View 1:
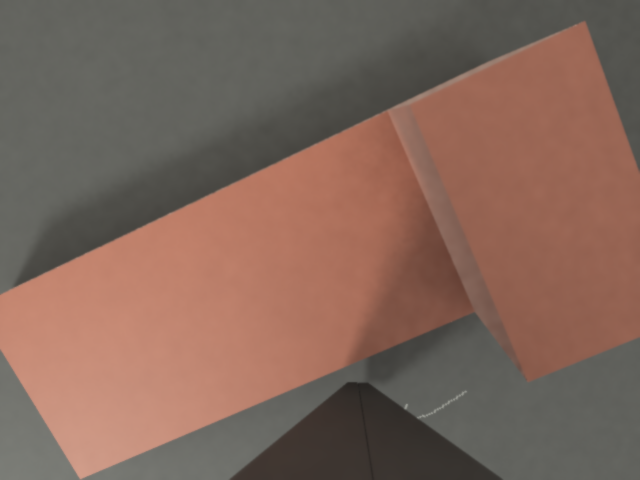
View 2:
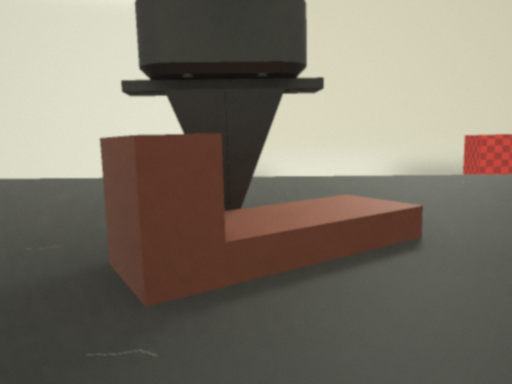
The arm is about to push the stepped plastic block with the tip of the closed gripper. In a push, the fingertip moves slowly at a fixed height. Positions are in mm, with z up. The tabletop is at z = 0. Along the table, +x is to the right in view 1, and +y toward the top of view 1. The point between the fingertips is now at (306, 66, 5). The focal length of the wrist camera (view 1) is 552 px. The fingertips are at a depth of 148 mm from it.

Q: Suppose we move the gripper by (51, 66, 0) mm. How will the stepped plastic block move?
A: It slides, and turns counterclockwise by about 35° (seen from above).

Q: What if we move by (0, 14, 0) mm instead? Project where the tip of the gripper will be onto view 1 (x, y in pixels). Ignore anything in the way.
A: (357, 348)
